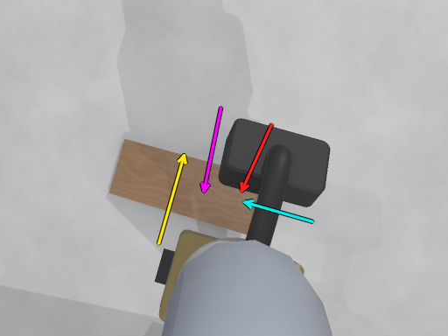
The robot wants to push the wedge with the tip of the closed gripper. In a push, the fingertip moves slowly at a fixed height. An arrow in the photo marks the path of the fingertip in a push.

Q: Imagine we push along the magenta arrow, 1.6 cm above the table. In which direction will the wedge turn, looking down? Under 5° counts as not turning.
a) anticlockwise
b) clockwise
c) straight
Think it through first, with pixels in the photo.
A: The push goes from (220, 107) to (203, 190).
In the photo, it goes mostly down.
The center of mass is at (203, 190).
The push's line passes through the center of mass.
Pushing down, through the center of mass, slides it with almost no turn.
Answer: c
